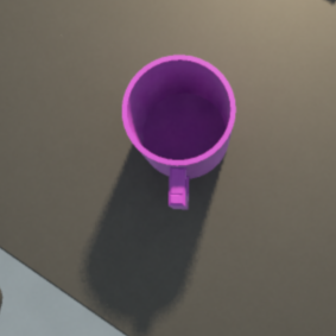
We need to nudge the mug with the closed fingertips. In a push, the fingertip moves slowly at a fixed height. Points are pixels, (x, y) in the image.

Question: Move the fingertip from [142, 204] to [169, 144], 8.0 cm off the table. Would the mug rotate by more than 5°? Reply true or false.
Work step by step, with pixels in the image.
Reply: In the image, it goes mostly up.
The center of mass is at [182, 131]. Projected to the push's height, it's at [179, 121].
The push's line passes through the center of mass.
Pushing up, through the center of mass, slides it with almost no turn.
Answer: false
